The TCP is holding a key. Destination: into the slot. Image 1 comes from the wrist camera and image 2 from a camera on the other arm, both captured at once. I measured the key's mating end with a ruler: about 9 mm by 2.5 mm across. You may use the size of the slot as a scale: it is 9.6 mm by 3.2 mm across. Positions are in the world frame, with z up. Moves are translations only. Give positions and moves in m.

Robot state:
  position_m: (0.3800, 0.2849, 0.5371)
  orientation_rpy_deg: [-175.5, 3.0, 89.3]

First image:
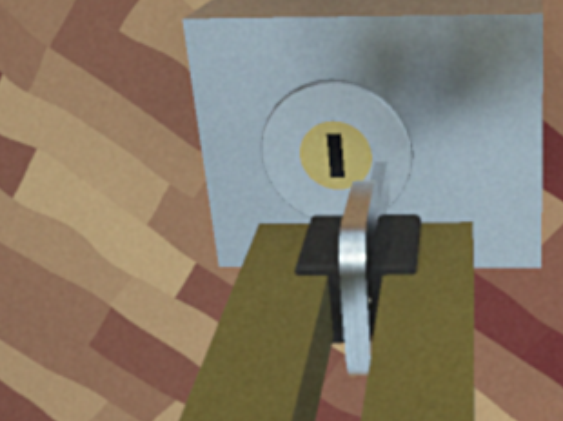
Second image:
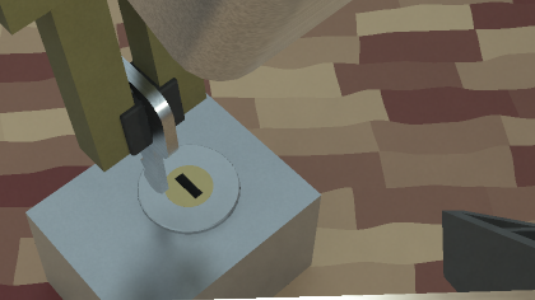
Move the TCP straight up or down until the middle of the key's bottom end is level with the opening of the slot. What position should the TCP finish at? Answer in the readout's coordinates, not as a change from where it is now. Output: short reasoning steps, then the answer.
Now at (0.3800, 0.2849, 0.5371)
Move by (0.0000, 0.0000, -0.0108)
x: 0.3800 + 0.0000 = 0.3800
y: 0.2849 + 0.0000 = 0.2849
z: 0.5371 - 0.0108 = 0.5263
Final answer: (0.3800, 0.2849, 0.5263)

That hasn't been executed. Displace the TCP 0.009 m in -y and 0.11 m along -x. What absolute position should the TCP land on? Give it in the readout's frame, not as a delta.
(0.2700, 0.2759, 0.5371)
